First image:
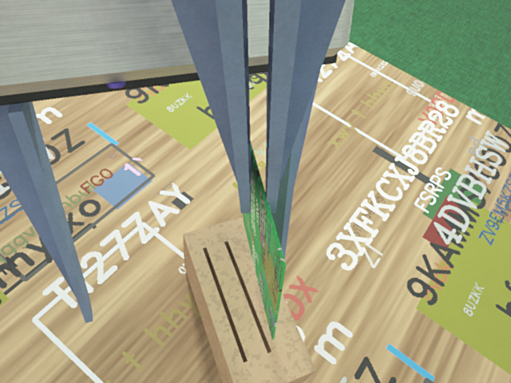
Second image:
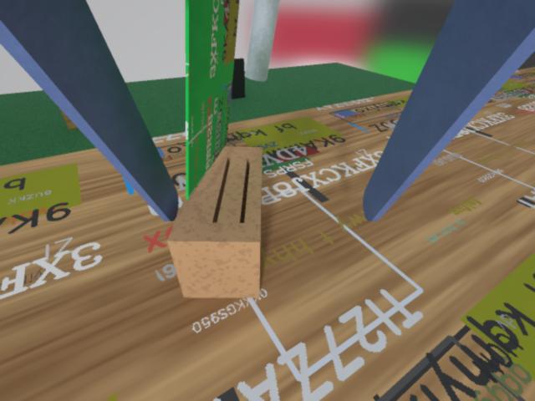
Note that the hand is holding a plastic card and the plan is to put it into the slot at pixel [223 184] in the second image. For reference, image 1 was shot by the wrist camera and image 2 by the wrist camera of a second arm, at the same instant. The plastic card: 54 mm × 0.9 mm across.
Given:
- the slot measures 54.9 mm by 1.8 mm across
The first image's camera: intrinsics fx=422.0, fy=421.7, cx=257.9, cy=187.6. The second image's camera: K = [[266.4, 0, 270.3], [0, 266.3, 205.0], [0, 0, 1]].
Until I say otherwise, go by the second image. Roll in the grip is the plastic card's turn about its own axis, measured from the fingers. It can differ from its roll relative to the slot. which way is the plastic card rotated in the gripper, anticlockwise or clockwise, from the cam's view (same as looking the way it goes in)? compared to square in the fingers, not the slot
anticlockwise
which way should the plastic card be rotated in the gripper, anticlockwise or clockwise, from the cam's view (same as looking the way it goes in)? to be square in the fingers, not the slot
clockwise
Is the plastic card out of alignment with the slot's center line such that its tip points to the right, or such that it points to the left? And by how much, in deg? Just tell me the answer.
left, 9°
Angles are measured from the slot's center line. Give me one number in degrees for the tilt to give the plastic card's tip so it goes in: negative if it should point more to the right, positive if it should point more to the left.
-9°
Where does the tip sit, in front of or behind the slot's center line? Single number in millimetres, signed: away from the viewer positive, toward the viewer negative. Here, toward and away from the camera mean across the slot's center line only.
-1
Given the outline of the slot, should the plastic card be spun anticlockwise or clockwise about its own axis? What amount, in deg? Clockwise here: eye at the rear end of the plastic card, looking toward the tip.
anticlockwise, 8°
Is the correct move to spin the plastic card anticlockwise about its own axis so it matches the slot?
yes
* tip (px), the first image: [257, 277]
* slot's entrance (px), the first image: [246, 293]
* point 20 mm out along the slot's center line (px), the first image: [251, 275]
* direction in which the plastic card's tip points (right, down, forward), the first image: [0.00, 0.51, 0.86]
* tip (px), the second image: [210, 166]
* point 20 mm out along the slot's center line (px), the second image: [219, 145]
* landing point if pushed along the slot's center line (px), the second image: [212, 186]
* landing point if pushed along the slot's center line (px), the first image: [254, 286]
